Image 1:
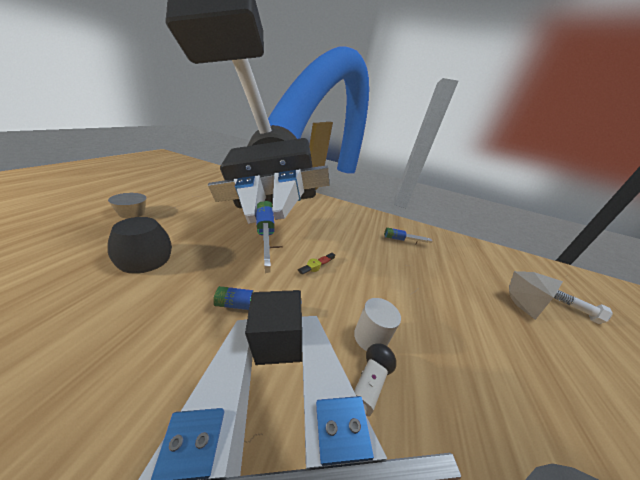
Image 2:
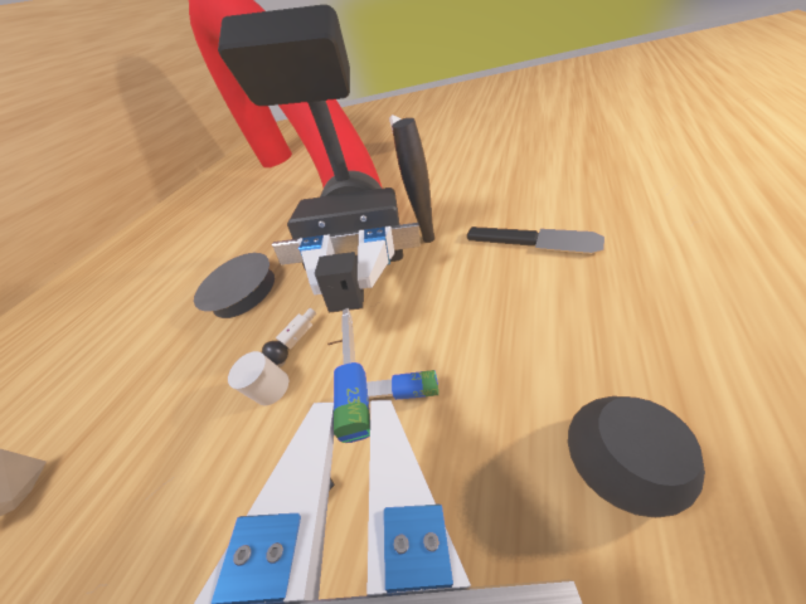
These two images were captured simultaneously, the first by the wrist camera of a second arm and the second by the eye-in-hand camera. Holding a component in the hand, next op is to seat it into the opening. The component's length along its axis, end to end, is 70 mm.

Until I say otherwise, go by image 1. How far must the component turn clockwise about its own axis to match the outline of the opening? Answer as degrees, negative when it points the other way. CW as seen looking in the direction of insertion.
4
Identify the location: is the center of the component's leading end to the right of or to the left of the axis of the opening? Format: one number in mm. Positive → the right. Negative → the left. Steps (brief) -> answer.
Tip at (267, 269), opening at (269, 302)
Gap along the axis ≈ 25.1 mm
Pushed straight in, it lands at (263, 304)
Its miss has a component of 6.1 px to the left
Scale that way ≈ 1.89 px/mm
Offset = 6.1 / 1.89 = 3.2 mm
=> -3.2
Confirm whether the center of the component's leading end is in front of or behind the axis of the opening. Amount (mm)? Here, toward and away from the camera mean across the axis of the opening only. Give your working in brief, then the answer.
Image 1: tip at (267, 269), opening at (269, 302)
Image 2: tip at (347, 313), opening at (344, 285)
Let g be the gap along the axis, d the offset away from image 1's camera, and s the offset to the right in image 1
s ≈ -3.2 mm
In image 1 it looks 19.6 mm out along the axis: 0.83 g - 0.55 d - 0.01 s = 19.6
In image 2 it looks 15.8 mm out along the axis: 0.61 g + 0.69 d + 0.38 s = 15.8
Solving: g = 25.2 mm, d = 2.4 mm
=> Behind, 2.4 mm
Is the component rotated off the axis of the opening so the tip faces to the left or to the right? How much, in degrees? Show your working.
Tip at (267, 269)
50 mm back along its center line: (265, 221)
If it were straight, that would be at (273, 221)
The difference has a component of 7.4 px to the left
At about 1.28 px/mm, that's 7.4 / 1.28 = 5.8 mm
Its back end leans asin(5.8 / 50) = 7° that way, so its tip points to the right
=> Right, 7°
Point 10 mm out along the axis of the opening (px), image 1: (271, 286)
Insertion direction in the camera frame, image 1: [0.08, 0.63, -0.78]
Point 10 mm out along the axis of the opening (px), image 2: (342, 295)
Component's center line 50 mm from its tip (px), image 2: (350, 388)
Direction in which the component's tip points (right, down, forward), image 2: [-0.17, -0.60, 0.78]
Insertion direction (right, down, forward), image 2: [-0.06, -0.62, 0.78]
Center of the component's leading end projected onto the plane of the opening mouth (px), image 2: (350, 286)
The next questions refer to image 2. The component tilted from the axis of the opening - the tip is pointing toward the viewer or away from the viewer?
Away
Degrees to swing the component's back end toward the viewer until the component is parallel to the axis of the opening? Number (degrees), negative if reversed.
-2
